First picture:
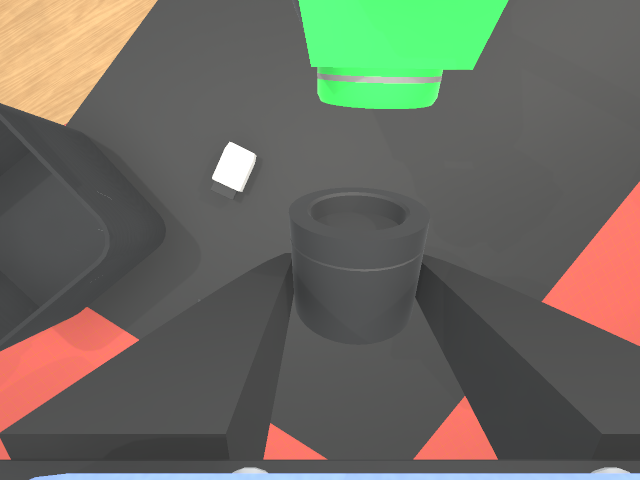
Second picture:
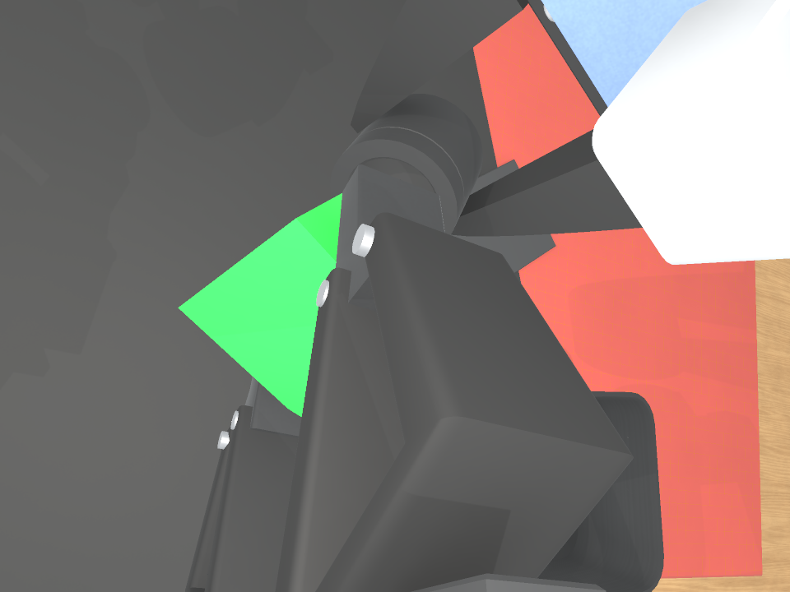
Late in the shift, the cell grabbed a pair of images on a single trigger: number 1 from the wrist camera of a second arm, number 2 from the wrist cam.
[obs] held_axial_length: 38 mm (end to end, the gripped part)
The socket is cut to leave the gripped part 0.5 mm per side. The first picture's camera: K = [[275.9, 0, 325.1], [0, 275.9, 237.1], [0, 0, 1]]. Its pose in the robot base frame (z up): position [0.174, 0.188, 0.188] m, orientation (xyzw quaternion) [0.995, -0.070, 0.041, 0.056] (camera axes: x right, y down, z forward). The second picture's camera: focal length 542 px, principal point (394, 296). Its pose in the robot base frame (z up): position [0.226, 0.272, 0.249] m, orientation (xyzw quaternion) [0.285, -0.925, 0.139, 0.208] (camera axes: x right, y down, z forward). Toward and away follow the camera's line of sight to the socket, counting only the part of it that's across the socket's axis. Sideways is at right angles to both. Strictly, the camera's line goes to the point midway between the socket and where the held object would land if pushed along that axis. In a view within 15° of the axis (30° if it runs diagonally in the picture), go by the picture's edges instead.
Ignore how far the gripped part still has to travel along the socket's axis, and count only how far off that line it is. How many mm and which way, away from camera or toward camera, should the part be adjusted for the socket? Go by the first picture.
3.4 mm away from the camera.
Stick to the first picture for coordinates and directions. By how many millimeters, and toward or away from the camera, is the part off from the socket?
3.4 mm toward the camera.
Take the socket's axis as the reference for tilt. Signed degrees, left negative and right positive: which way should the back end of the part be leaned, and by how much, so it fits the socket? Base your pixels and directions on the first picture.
-2°
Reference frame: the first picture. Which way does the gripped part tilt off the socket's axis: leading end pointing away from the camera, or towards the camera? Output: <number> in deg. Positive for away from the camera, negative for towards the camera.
+5
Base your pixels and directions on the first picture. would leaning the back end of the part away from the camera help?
yes
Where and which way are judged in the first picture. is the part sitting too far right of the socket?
yes
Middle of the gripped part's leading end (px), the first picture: (375, 100)
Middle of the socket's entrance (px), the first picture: (357, 208)
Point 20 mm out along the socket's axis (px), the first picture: (361, 139)
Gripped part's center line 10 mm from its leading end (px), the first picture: (380, 51)
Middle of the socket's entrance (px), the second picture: (391, 202)
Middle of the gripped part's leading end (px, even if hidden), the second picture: (358, 247)
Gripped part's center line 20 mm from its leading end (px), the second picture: (331, 290)
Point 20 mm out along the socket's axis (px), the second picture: (368, 238)
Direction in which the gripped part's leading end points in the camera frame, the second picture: [0.28, -0.59, 0.76]
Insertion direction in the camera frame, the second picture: [0.33, -0.64, 0.70]
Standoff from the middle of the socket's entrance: 29.7 mm
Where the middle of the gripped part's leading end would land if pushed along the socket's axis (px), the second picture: (395, 191)
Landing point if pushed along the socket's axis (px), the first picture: (366, 213)
